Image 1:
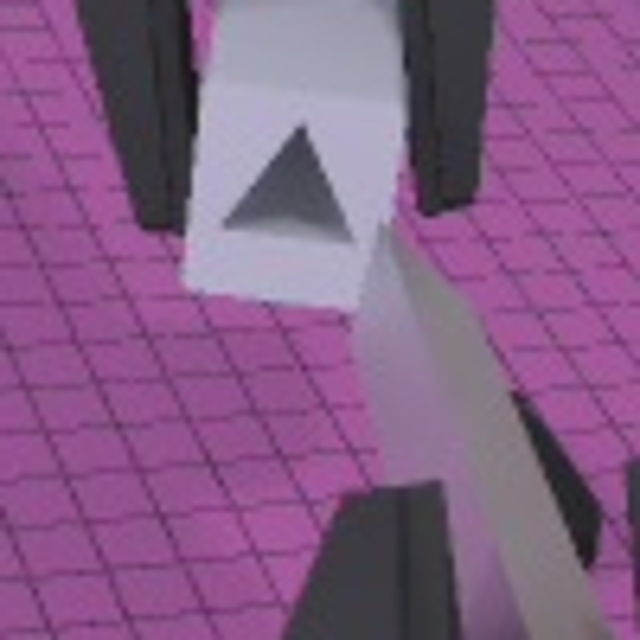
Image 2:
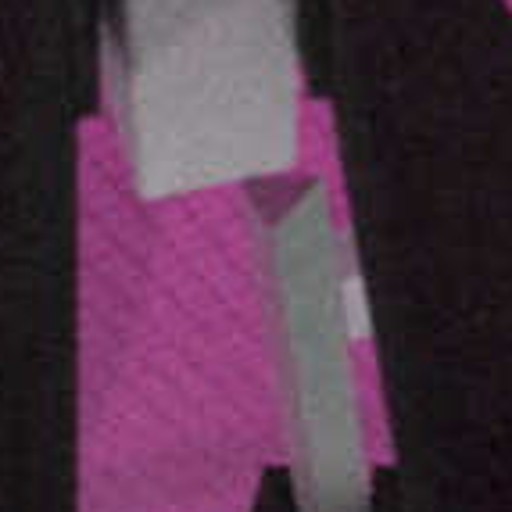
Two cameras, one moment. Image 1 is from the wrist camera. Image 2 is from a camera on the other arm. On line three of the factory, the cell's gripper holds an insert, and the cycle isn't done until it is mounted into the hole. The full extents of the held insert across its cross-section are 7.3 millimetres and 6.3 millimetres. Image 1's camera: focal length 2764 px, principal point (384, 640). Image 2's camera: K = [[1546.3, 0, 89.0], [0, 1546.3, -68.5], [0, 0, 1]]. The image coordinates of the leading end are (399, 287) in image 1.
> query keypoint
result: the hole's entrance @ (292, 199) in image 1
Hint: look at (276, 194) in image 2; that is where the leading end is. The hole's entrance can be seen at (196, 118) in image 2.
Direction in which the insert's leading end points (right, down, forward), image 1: [-0.10, -0.42, 0.90]
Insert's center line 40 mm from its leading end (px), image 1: (500, 573)
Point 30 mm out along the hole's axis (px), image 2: (208, 348)
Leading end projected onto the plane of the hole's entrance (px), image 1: (398, 213)
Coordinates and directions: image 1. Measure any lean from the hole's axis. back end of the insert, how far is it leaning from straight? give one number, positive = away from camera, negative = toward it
-5°
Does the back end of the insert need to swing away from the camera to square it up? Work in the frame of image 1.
Yes
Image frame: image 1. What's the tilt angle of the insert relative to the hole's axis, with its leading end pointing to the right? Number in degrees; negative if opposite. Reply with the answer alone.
-6
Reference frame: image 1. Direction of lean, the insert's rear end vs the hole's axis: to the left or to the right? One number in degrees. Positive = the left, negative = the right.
-6
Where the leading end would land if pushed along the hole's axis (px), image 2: (276, 100)
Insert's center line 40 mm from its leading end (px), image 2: (325, 485)
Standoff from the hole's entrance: 11.1 mm
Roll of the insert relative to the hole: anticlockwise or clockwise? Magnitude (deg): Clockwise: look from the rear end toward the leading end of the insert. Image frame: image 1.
Anticlockwise, 23 degrees
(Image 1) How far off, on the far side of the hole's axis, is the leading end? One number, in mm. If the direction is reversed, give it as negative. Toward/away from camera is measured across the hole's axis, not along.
0.7
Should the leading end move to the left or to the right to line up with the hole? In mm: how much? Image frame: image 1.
Left, 6.4 mm
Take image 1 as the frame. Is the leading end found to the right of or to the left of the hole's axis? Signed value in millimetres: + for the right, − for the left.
6.4
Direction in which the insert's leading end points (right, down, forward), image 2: [-0.19, -0.80, -0.57]
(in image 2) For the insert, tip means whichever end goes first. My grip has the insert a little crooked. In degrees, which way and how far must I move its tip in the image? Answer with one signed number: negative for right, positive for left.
-6°
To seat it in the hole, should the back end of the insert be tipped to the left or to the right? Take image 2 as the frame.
left
